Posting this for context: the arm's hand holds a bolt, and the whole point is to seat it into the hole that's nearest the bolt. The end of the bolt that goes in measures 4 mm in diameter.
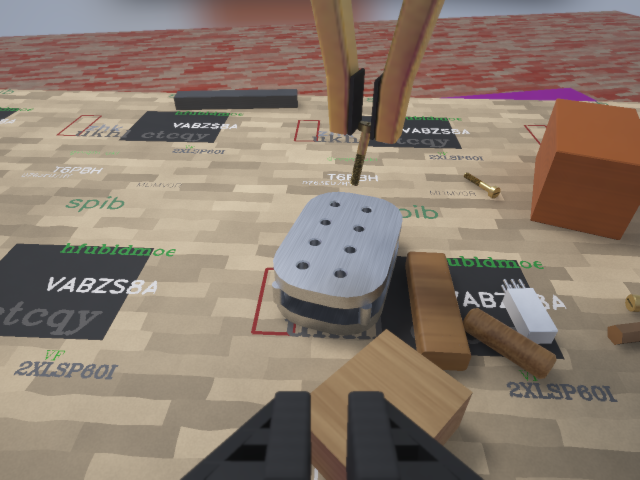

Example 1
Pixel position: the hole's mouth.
(359, 227)

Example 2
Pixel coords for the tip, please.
(353, 184)

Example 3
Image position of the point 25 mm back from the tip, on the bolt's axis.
(367, 126)

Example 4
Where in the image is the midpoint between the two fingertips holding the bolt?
(365, 132)

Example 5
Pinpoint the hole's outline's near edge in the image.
(359, 231)

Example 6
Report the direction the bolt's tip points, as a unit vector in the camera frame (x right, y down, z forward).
[-0.18, 0.87, 0.46]

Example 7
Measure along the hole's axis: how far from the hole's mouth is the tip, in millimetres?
25 mm

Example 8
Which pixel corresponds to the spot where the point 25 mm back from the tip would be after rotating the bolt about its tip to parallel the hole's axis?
(357, 128)

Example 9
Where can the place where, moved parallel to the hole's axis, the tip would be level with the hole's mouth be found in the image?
(351, 230)

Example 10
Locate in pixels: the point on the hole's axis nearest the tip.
(362, 181)

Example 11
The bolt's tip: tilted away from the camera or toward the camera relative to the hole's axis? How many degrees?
Toward, 11.3 degrees

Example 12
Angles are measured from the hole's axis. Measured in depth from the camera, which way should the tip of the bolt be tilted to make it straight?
Away from the camera

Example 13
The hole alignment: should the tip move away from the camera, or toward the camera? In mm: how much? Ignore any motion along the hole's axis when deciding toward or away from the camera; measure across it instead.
Away, 2 mm

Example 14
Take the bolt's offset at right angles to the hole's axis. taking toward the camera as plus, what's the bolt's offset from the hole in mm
+2 mm
